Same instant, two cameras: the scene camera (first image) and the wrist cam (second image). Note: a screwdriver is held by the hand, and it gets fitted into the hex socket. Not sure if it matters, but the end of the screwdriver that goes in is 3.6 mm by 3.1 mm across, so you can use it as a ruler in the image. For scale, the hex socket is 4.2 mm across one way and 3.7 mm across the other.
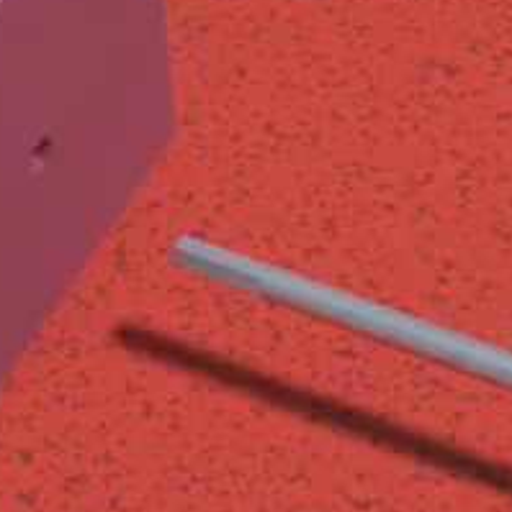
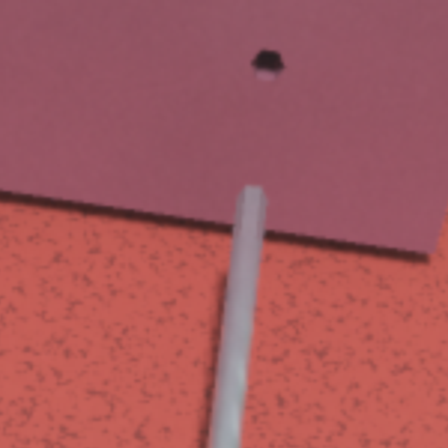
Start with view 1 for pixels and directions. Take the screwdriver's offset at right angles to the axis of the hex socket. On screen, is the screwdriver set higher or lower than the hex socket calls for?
lower

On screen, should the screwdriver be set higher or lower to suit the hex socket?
higher

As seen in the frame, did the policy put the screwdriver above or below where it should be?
Below

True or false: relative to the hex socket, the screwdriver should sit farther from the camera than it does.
False

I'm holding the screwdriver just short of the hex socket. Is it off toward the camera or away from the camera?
It's off away from the camera.

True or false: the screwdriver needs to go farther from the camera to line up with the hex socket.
False
